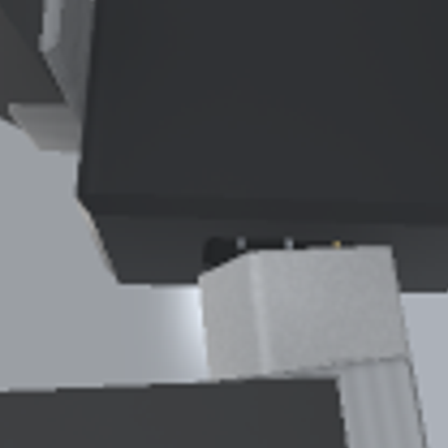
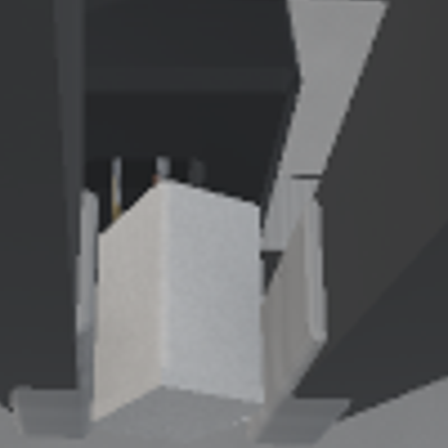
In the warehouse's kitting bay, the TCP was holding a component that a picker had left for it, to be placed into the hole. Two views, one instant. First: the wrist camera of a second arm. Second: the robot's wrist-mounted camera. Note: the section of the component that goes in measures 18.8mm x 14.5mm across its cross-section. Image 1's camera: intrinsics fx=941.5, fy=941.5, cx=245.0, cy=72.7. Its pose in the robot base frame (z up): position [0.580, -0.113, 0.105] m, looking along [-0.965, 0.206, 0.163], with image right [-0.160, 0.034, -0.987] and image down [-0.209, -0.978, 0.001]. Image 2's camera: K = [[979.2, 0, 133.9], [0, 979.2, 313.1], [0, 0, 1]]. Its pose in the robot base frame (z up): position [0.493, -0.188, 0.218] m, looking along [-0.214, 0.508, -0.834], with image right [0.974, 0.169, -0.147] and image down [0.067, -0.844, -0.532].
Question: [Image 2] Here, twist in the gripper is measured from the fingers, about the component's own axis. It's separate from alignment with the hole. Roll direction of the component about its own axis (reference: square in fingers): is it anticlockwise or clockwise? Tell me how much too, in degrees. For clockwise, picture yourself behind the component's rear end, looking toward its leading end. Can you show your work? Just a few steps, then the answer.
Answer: Across its leading end, its midline runs from x=126, y=209 to x=224, y=234
Square in the fingers, that would run from x=121, y=219 to x=232, y=224
So it's rolled about 24° clockwise
=> clockwise, 24°
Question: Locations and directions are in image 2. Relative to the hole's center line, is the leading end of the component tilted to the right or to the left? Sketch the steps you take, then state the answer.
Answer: Leading end at x=176, y=221
20 mm back along its center line: x=175, y=367
If it were straight, that would be at x=186, y=357
The difference has a component of 11.3 px to the left
At about 8.25 px/mm, that's 11.3 / 8.25 = 1.4 mm
Its rear end leans asin(1.4 / 20) = 4° that way, so its leading end points to the right
=> right
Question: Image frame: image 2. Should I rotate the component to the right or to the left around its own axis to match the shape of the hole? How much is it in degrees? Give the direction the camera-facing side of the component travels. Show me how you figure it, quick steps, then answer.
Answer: Across its leading end, its midline runs from x=126, y=209 to x=224, y=234
Matched to the hole, that would run from x=121, y=219 to x=232, y=224
So it's rolled about 24° to the right
=> left, 24°
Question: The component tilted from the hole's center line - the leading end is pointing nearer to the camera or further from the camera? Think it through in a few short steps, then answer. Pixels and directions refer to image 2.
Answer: Leading end at x=176, y=221
20 mm back along its center line: x=175, y=367
If it were straight, that would be at x=186, y=357
The difference has a component of 11.2 px further from the camera
At about 3.78 px/mm, that's 11.2 / 3.78 = 3.0 mm
Its rear end leans asin(3.0 / 20) = 9° that way, so its leading end points nearer to the camera
=> nearer
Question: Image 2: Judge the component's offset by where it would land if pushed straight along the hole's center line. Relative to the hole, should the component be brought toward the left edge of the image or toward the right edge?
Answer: It should be brought toward the left edge.
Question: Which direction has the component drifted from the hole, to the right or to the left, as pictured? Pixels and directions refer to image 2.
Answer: It has drifted to the right.
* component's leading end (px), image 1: x=293, y=260
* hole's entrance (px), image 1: x=282, y=255
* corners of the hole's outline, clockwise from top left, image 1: x=202, y=237, x=372, y=242, x=353, y=270, x=202, y=266
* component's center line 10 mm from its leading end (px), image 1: x=306, y=350
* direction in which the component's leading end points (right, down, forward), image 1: [-0.13, -0.93, 0.35]
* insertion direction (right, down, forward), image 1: [0.02, -0.91, 0.40]
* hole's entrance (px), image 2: x=141, y=207
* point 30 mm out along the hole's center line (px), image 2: x=152, y=418
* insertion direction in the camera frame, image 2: [-0.04, -0.86, 0.50]
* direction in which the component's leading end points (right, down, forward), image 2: [0.02, -0.93, 0.37]
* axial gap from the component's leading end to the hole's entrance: 1.7 mm
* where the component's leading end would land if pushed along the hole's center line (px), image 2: x=175, y=211
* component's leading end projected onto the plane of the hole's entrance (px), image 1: x=293, y=246
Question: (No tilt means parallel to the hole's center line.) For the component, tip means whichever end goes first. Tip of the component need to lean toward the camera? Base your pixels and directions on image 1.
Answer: No
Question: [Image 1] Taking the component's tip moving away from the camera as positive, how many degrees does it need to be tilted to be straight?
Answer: 4°
